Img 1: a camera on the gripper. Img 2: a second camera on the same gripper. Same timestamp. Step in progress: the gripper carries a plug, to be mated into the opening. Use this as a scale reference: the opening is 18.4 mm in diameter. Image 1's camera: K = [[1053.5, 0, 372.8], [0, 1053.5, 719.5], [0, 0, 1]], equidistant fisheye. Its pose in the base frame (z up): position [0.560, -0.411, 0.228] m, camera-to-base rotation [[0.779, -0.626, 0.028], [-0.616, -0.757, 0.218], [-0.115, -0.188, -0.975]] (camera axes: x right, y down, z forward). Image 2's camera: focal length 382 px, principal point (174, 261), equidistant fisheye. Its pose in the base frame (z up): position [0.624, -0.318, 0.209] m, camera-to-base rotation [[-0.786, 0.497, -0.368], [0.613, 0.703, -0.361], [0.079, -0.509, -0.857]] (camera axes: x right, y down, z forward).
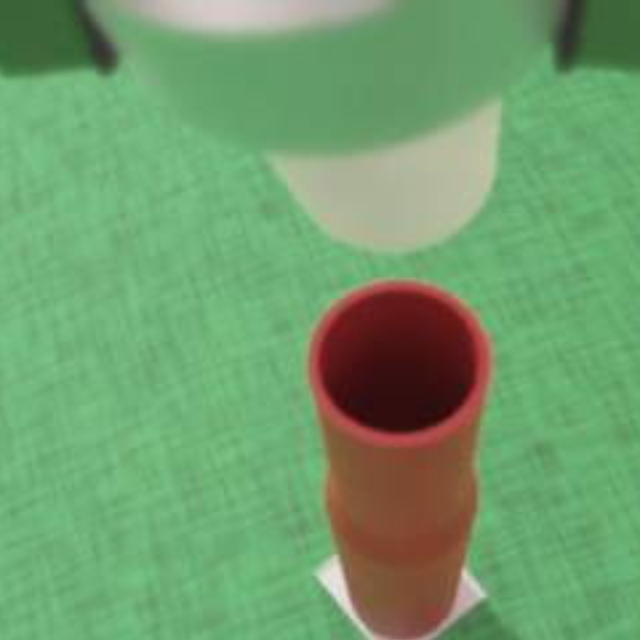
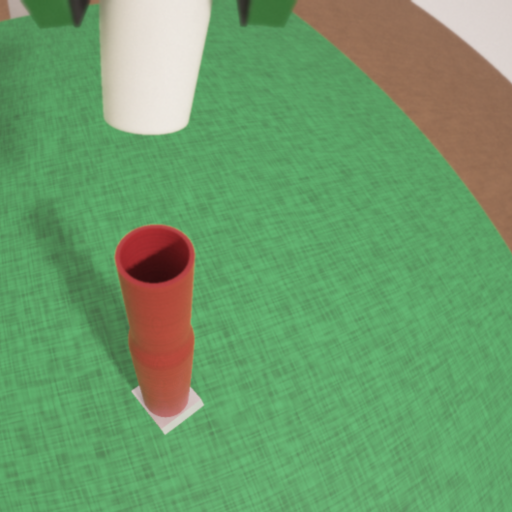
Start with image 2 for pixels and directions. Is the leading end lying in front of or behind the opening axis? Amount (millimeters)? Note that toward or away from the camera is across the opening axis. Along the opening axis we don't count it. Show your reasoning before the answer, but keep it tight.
Image 2: leading end at (146, 116), opening at (154, 254)
Image 1: leading end at (393, 162), opening at (398, 359)
Let g be the gap along the axis, d the offset away from image 2's camera, and s the offset to the right in image 2
s ≈ 0.2 mm
In image 2 it looks 25.7 mm out along the axis: 0.62 g + 0.79 d = 25.7
In image 1 it looks 15.8 mm out along the axis: 0.41 g - 0.91 d - 0.08 s = 15.8
Solving: g = 40.4 mm, d = 0.8 mm
Answer: Behind, 0.8 mm

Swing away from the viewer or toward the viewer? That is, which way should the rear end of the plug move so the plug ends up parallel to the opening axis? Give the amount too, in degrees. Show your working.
If it were straight, the plug would be seen about 59° from end-on
It's seen about 67° from end-on
Its rear end leans 67 - 59 = 8° away from the viewer, so its leading end points toward the viewer
Answer: Toward, 8 degrees

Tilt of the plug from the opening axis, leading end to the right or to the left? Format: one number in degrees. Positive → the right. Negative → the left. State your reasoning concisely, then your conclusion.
Leading end at (146, 116)
20 mm back along its center line: (154, 10)
If it were straight, that would be at (140, 13)
The difference has a component of 14.5 px to the right
At about 6.23 px/mm, that's 14.5 / 6.23 = 2.3 mm
Its rear end leans asin(2.3 / 20) = 7° that way, so its leading end points to the left
Answer: -7
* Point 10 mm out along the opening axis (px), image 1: (398, 320)
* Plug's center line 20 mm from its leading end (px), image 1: (355, 23)
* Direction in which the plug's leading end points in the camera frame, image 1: [0.13, -0.06, 0.99]
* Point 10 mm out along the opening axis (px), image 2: (152, 228)
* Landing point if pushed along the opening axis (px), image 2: (155, 251)
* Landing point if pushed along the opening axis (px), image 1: (398, 367)

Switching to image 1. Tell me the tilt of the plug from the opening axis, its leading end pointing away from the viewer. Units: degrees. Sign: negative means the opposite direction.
8

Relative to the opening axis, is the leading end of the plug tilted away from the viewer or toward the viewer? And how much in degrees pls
Away, 8 degrees
